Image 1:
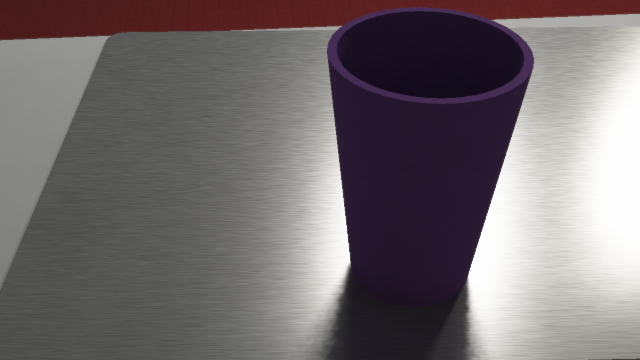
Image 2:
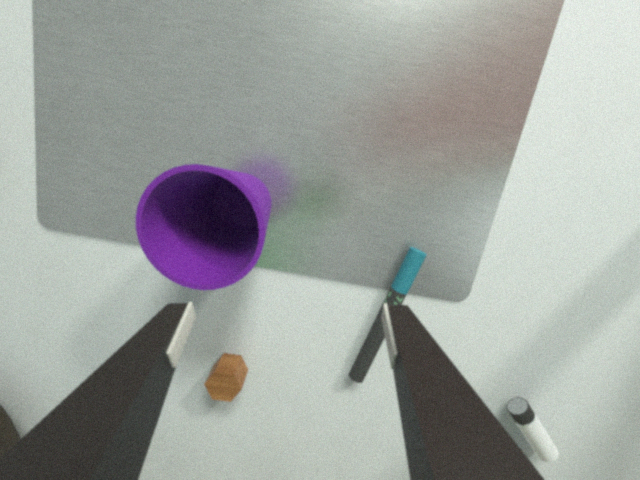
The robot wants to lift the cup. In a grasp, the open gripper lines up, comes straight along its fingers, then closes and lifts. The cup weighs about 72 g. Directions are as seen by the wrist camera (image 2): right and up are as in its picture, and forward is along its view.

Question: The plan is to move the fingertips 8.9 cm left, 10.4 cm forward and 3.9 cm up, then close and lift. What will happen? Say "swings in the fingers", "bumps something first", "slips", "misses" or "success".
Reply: success
